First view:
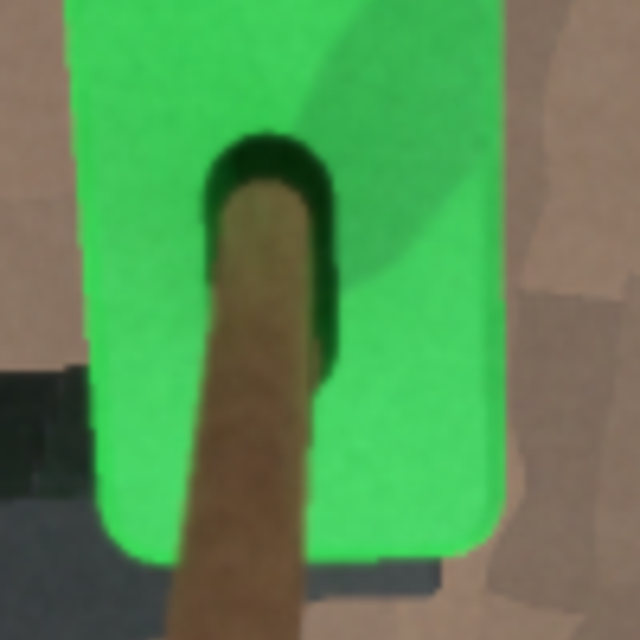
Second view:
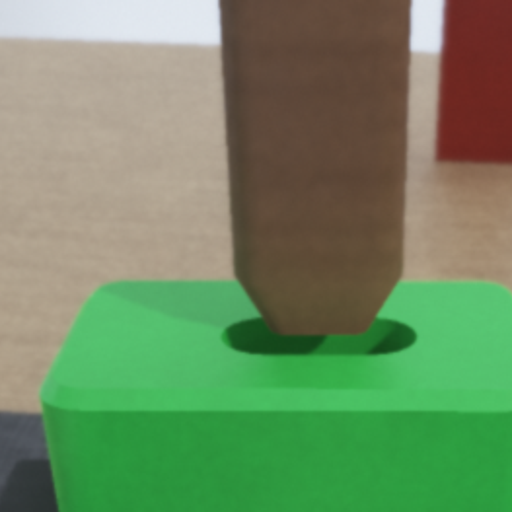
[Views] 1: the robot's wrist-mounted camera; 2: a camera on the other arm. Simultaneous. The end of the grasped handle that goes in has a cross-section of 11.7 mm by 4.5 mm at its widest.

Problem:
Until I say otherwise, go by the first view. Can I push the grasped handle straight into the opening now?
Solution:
Yes. It's lined up and straight, so guide it straight in.
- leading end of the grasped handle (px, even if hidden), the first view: [271, 276]
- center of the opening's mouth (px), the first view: [271, 272]
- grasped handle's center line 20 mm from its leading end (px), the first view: [259, 406]
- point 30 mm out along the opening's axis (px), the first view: [252, 476]
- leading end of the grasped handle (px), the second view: [319, 327]
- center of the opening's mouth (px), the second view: [319, 335]
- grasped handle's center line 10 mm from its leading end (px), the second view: [317, 182]
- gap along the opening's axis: 0.6 mm
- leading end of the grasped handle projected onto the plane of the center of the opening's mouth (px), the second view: [319, 335]
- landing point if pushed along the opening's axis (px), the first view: [271, 272]

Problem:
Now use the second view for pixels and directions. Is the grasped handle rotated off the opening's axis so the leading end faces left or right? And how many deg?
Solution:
0°
